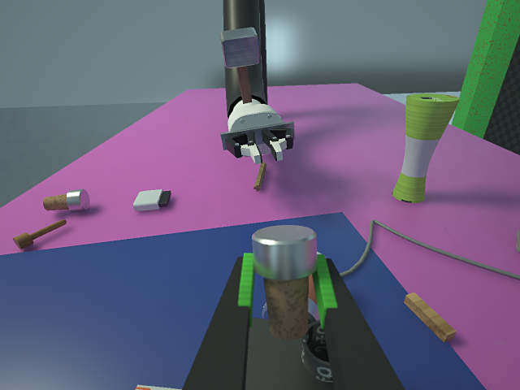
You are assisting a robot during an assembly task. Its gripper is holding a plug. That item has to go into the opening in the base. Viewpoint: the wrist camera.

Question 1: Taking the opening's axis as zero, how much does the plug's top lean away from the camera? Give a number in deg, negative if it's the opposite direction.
+20

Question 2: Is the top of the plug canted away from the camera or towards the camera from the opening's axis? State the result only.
Away

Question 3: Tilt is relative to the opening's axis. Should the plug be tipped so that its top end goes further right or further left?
right

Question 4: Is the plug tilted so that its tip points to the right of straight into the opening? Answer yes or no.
yes

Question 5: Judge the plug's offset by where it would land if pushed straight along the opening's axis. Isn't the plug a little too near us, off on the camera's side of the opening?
Yes
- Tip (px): (288, 328)
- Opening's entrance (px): (327, 341)
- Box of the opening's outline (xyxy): [305, 322, 349, 362]
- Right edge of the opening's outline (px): (349, 344)
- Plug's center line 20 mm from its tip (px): (286, 284)
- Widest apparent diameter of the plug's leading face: 38 px
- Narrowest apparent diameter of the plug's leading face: 23 px
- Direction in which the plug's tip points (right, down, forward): [0.06, 0.99, 0.13]
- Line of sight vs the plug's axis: 57°
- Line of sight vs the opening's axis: 35°
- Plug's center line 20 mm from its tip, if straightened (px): (289, 296)
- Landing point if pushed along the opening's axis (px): (288, 342)
